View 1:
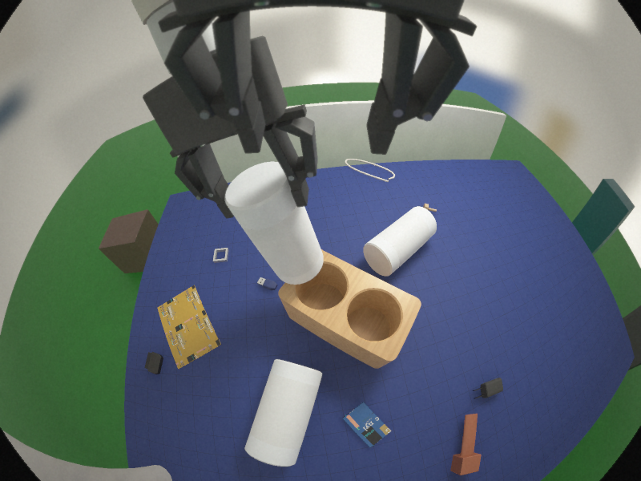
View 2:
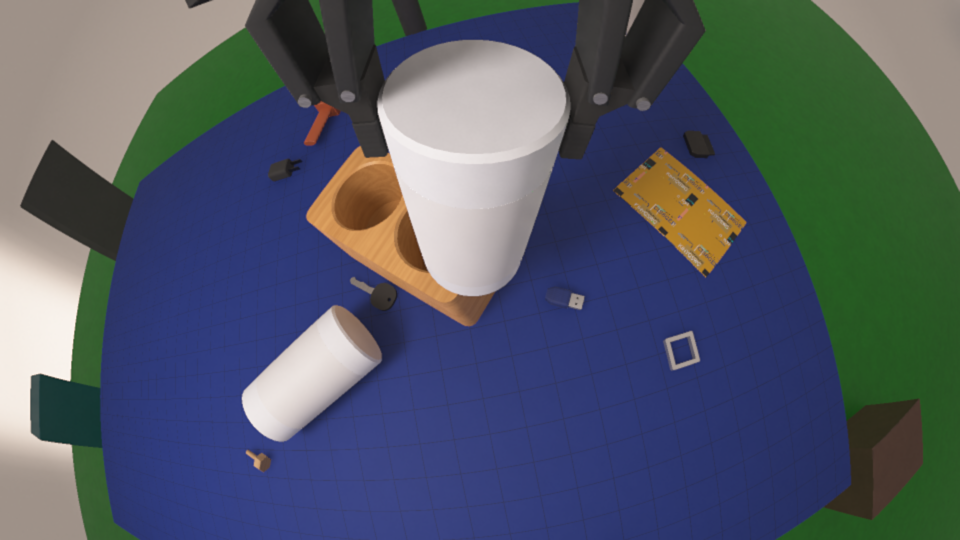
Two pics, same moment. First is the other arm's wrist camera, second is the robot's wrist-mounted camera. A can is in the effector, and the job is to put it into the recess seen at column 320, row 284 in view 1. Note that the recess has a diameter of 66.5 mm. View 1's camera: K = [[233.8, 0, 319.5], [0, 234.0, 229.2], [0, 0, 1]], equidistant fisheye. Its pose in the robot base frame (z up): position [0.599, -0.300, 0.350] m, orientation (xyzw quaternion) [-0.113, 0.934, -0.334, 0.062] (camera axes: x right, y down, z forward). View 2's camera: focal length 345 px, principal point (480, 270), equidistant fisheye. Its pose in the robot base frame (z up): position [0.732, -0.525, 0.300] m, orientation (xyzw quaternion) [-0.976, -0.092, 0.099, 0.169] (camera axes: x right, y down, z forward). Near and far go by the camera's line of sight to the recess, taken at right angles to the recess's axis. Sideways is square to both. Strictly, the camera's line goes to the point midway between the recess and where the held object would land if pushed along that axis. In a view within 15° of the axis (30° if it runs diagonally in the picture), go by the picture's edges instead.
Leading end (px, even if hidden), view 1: (299, 262)
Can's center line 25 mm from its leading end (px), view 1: (293, 251)
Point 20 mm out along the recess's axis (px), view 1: (320, 277)
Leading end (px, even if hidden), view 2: (472, 249)
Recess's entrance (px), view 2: (438, 228)
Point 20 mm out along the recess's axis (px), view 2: (430, 215)
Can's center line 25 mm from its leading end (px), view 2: (472, 232)
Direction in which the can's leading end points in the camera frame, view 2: [-0.02, 0.35, 0.94]
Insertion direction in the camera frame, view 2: [0.16, 0.35, 0.92]
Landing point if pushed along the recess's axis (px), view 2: (475, 256)
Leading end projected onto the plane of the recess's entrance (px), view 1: (300, 267)
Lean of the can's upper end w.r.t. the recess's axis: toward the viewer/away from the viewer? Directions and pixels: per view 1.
Away
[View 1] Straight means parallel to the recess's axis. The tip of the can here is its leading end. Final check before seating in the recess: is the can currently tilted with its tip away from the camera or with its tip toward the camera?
It is tilted with its tip 2° toward the camera.
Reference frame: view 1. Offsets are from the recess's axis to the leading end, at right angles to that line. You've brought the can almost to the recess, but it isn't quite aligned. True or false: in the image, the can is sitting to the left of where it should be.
True
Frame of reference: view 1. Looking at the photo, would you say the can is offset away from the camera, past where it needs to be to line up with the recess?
Yes
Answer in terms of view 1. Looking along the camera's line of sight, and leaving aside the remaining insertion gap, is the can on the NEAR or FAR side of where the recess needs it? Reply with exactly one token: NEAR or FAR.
FAR
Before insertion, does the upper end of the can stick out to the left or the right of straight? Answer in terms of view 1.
left
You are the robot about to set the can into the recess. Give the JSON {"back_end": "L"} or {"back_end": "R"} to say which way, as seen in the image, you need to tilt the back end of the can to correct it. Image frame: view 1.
{"back_end": "R"}
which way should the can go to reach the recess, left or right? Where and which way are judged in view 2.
left
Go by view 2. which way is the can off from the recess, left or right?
right
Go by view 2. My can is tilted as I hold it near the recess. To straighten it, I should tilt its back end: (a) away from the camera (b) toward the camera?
a
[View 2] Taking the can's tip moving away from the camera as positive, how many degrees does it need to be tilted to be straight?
-5°
